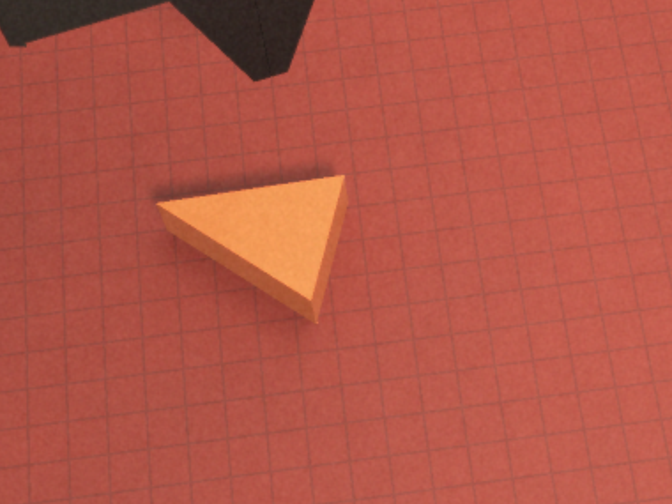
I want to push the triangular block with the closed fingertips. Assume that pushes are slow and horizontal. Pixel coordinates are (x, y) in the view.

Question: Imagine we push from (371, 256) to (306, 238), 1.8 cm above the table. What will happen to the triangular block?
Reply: It slides along with almost no turn.
